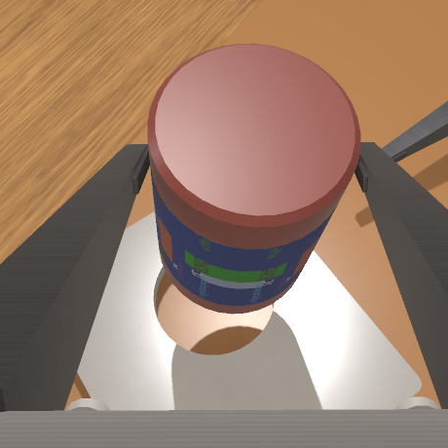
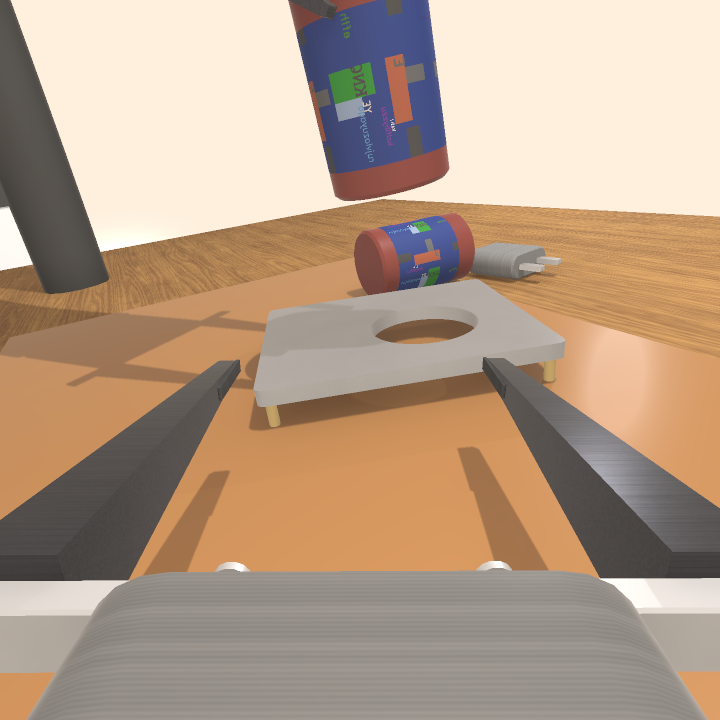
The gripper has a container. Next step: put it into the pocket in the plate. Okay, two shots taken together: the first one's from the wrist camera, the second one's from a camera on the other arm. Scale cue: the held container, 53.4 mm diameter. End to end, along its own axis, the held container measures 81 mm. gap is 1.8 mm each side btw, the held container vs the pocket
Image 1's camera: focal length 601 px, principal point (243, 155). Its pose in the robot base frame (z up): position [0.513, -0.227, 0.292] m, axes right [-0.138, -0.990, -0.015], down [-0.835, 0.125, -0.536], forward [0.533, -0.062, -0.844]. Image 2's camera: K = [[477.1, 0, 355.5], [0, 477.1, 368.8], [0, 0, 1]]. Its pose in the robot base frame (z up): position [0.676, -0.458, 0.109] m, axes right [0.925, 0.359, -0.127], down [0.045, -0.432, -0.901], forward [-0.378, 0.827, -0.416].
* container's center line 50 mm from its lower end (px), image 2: (368, 60)
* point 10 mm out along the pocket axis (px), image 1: (213, 285)

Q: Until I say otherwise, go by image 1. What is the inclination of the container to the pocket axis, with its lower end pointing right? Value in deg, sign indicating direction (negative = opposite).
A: -5.3

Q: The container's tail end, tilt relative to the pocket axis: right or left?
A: right

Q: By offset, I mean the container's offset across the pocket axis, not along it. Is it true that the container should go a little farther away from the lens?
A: Yes
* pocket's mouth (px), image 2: (423, 323)
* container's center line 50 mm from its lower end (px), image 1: (245, 179)
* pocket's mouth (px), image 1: (214, 293)
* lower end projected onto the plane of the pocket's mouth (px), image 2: (404, 330)
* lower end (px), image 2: (391, 185)
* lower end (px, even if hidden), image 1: (232, 241)
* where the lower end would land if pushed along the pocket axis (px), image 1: (237, 305)

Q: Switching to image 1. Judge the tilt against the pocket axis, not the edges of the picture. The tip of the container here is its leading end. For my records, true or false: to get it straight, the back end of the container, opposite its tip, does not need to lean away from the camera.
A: False

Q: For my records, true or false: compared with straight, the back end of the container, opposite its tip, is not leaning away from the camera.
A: True
